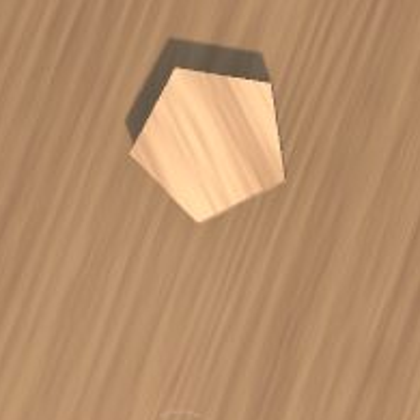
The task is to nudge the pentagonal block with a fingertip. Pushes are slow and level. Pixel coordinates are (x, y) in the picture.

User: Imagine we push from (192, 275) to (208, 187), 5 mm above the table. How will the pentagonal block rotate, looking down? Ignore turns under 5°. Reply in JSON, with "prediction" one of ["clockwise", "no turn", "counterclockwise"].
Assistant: {"prediction": "no turn"}
